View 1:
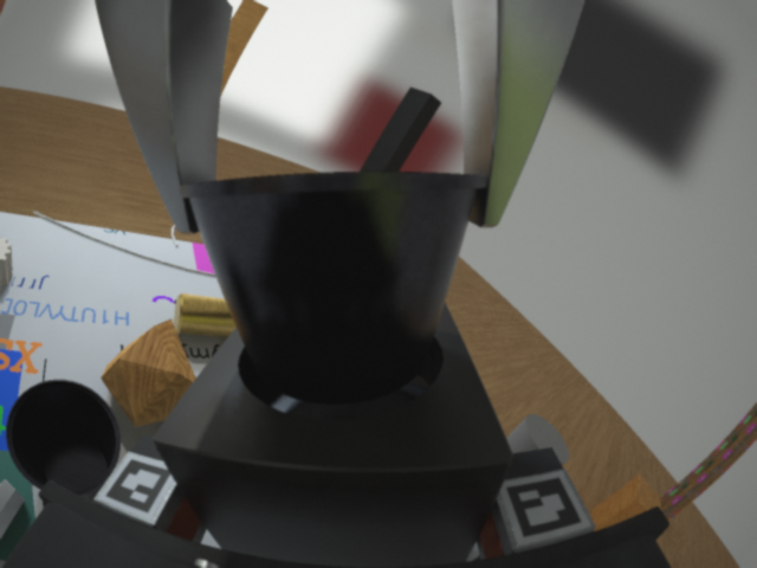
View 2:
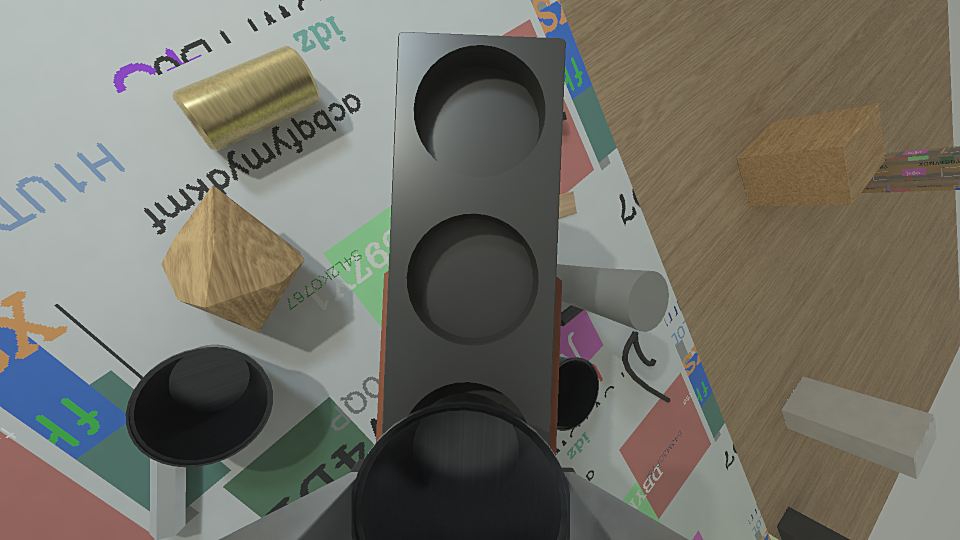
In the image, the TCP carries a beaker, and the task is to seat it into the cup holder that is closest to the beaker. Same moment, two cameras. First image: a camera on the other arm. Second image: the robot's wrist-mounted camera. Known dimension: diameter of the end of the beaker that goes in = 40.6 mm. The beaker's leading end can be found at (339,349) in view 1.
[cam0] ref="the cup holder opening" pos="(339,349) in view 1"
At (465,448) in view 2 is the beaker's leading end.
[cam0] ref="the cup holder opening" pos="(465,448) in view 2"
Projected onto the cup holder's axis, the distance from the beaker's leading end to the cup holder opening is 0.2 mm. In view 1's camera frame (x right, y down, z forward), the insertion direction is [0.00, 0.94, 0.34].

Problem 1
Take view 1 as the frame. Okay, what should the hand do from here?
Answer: It's lined up and straight, so slide it straight in.
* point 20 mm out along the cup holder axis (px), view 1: (335,268)
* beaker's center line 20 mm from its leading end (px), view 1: (335,267)
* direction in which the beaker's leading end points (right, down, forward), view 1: [0.00, 0.94, 0.34]
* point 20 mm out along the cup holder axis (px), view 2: (463,476)
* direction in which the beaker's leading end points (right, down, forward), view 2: [0.00, 0.00, 1.00]
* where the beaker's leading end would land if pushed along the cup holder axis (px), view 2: (465,448)
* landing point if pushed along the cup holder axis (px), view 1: (339,349)
